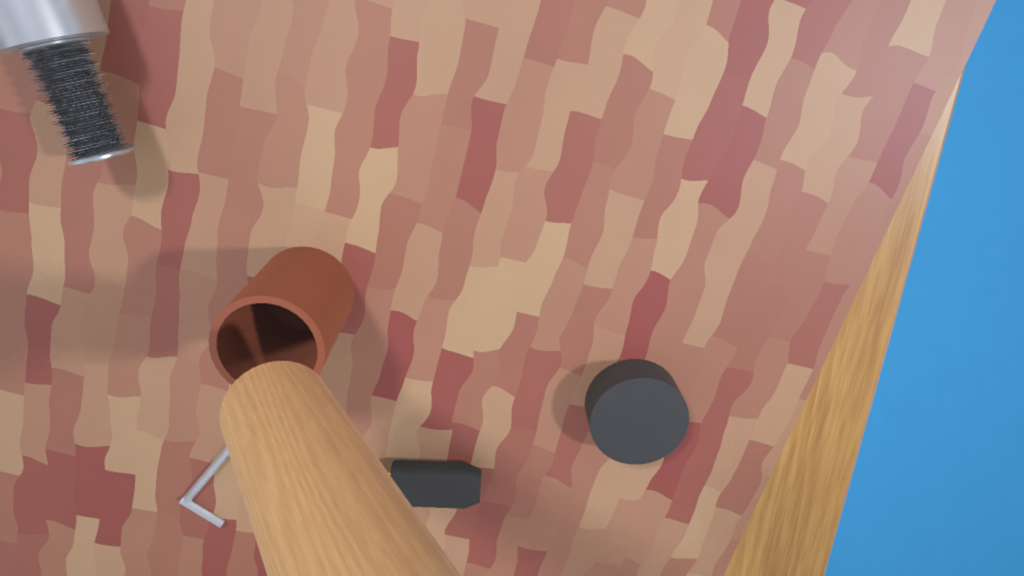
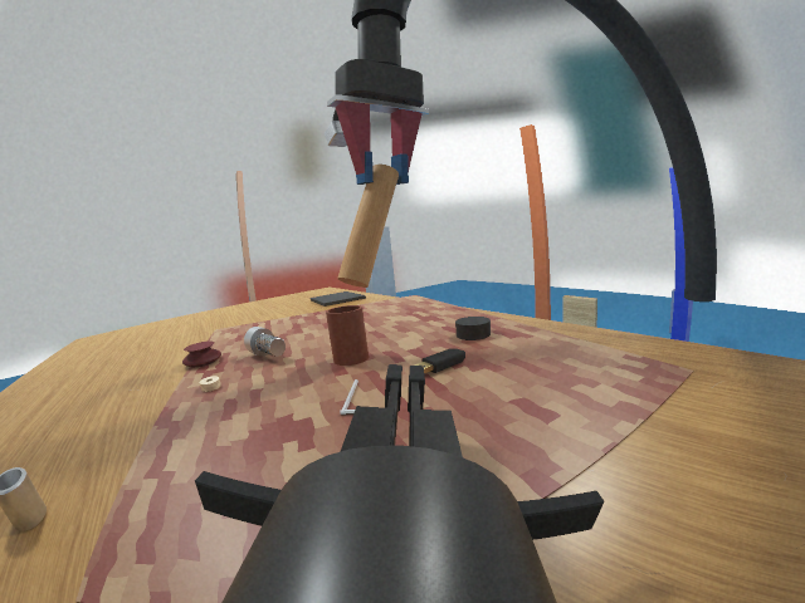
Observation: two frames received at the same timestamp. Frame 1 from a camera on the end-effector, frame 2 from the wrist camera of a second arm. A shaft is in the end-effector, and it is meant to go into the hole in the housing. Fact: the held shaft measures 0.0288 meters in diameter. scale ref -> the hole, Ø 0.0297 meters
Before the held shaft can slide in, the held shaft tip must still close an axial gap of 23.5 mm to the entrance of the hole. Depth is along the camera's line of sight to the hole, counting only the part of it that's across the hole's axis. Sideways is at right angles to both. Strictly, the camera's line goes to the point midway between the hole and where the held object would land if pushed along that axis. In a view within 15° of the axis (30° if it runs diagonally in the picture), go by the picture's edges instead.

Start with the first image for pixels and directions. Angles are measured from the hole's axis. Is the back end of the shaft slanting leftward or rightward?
It slants rightward.

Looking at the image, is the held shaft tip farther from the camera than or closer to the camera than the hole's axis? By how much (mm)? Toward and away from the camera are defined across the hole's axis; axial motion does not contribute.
1 mm farther

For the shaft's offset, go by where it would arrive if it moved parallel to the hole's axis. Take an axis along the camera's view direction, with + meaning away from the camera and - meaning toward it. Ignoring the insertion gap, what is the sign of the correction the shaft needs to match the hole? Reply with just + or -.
-

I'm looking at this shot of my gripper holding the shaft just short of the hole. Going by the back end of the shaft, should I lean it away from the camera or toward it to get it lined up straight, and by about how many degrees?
Away from the camera, 19°

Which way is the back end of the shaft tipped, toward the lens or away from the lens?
Toward the lens
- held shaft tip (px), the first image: (276, 411)
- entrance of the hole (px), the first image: (267, 349)
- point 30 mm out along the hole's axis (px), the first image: (232, 399)
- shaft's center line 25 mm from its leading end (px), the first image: (297, 452)
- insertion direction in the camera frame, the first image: [-0.03, -0.35, 0.94]
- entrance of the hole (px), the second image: (344, 309)
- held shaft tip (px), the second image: (352, 282)
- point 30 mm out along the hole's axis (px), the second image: (339, 276)
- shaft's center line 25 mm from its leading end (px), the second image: (360, 256)
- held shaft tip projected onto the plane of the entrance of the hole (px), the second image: (356, 308)
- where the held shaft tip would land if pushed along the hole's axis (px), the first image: (298, 371)

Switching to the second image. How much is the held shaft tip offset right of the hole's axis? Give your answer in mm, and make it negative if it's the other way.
+11

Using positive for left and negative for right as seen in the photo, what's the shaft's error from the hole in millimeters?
-11 mm
